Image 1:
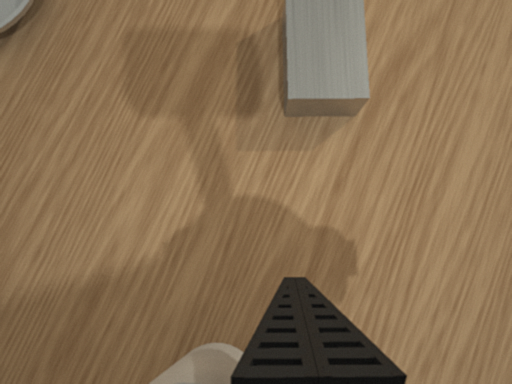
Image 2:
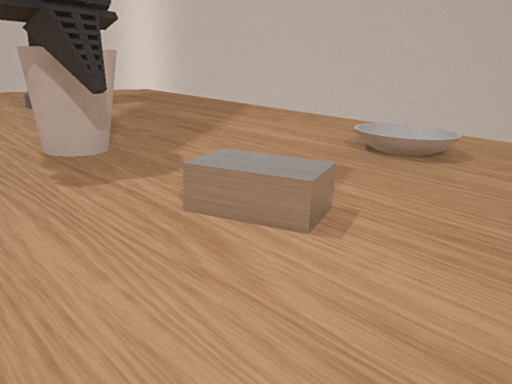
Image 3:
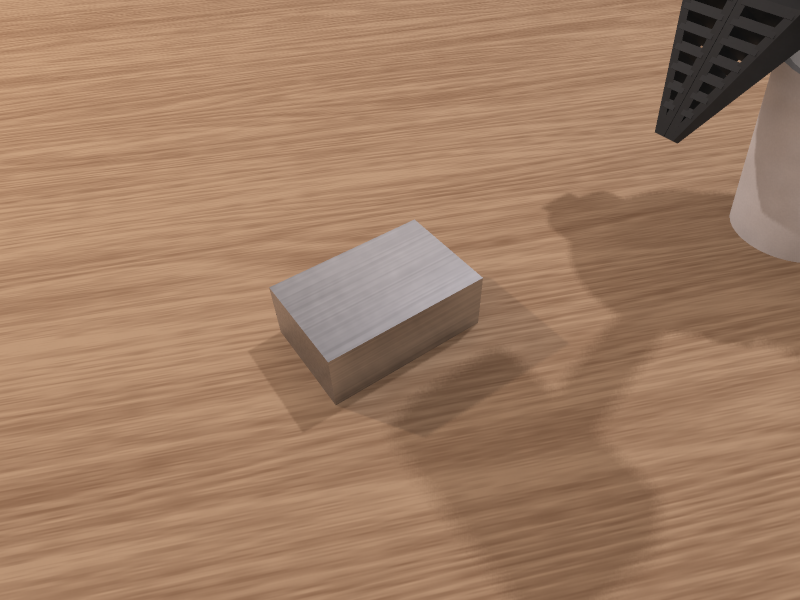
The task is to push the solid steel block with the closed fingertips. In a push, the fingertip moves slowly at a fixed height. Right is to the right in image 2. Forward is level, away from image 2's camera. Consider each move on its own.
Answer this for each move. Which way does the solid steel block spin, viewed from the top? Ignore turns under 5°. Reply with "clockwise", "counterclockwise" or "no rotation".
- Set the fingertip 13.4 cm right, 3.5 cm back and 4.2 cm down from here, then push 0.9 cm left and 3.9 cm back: clockwise
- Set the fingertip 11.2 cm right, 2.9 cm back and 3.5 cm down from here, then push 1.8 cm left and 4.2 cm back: counterclockwise
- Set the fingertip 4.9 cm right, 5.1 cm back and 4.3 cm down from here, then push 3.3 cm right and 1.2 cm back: no rotation
